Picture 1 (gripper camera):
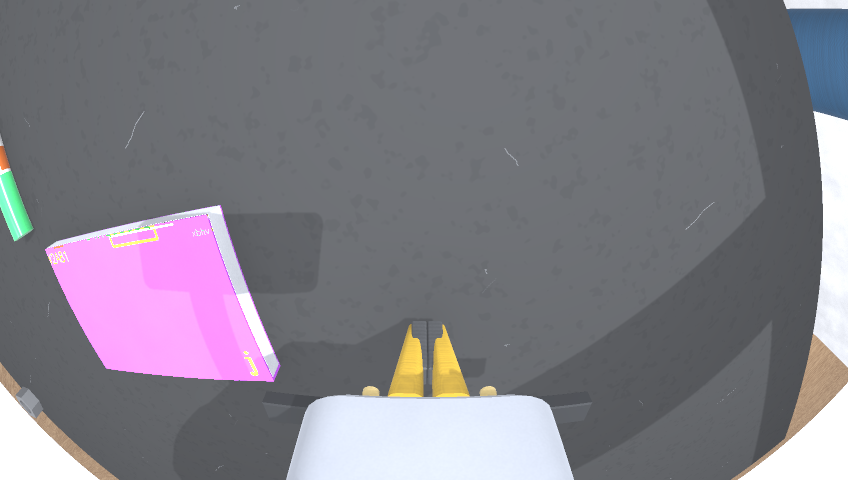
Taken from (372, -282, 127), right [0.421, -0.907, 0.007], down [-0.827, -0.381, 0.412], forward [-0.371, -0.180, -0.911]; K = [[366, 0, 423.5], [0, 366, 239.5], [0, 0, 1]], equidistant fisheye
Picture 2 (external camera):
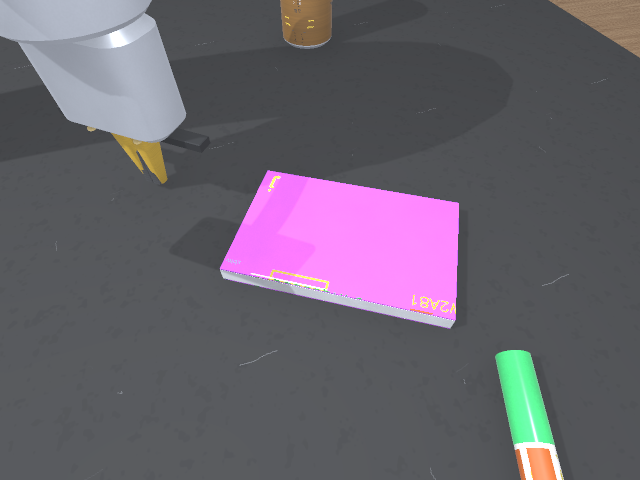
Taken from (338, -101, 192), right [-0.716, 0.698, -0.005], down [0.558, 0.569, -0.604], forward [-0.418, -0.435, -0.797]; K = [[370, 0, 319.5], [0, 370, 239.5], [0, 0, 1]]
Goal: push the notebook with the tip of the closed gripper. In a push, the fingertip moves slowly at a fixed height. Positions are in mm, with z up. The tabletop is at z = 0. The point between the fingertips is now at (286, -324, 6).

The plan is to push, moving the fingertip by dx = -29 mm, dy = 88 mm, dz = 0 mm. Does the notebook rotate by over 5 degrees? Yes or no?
No
